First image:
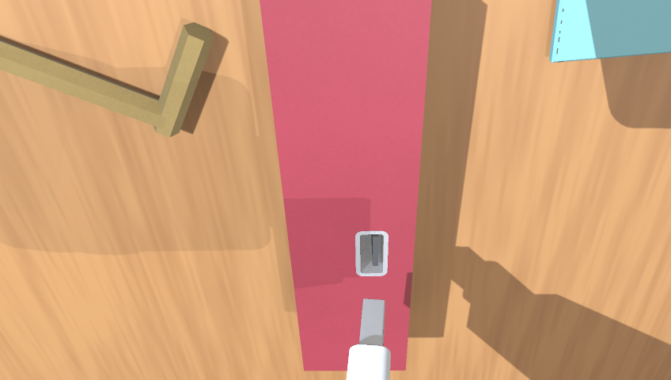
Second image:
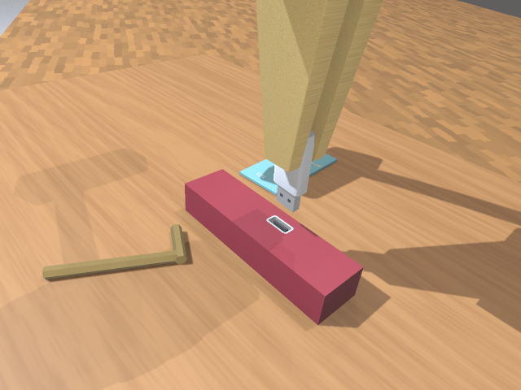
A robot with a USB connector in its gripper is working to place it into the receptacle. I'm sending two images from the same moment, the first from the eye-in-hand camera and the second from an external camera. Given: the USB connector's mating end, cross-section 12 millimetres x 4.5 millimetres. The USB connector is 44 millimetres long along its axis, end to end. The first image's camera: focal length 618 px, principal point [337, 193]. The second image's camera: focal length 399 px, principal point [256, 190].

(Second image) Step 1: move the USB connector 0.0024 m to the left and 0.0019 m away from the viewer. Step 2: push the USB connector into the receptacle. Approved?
No. Swing the USB connector's back end 6° away from the viewer, pivoting on its tip. Then make that move, and slide it straight in.
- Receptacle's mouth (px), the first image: [371, 254]
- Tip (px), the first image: [374, 315]
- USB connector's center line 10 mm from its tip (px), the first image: [370, 357]
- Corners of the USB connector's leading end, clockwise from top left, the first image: [363, 297], [385, 299], [384, 331], [363, 330]
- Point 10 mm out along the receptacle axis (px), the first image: [373, 288]
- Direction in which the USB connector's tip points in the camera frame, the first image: [0.11, -0.70, 0.71]
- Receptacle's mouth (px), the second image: [279, 224]
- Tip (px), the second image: [287, 204]
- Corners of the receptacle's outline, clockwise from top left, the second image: [267, 220], [274, 216], [292, 228], [284, 232]
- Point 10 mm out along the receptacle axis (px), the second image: [281, 209]
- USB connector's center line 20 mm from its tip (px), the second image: [291, 173]
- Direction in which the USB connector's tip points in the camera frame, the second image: [-0.04, 0.76, 0.65]
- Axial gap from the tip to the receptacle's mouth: 0.0148 m
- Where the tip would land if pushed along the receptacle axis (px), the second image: [284, 227]
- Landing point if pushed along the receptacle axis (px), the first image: [372, 263]
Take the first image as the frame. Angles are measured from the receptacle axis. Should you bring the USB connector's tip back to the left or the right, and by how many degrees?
The left, 6°
